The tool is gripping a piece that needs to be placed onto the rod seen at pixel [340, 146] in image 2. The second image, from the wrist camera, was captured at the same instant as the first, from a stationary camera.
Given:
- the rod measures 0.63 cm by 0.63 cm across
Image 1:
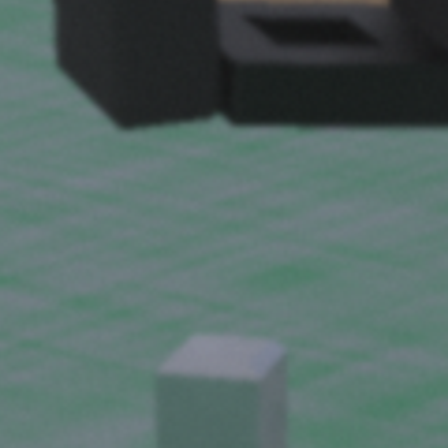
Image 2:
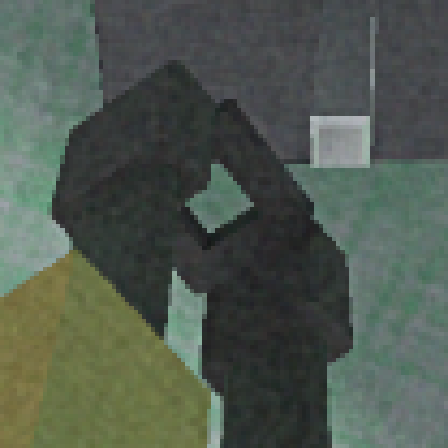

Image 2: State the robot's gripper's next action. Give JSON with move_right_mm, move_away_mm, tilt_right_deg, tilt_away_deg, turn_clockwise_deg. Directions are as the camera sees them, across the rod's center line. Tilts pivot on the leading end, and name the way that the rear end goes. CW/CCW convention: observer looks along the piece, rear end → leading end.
{"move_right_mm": 12.1, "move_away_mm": -0.1, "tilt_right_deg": 2, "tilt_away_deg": 6, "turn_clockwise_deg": 34}
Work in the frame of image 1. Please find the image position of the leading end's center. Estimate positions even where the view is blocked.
(306, 96)
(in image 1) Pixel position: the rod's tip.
(221, 347)
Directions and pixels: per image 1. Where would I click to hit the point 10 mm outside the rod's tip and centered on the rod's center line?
(220, 183)
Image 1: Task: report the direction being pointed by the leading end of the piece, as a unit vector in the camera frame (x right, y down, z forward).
[-0.10, 0.97, 0.21]
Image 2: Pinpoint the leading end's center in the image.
(216, 189)
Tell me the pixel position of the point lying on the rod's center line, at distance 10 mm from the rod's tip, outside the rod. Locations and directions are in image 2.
(336, 193)
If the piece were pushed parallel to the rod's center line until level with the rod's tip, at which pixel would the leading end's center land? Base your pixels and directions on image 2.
(228, 130)
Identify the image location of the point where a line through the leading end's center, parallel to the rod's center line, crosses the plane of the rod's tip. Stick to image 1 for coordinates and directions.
(307, 294)
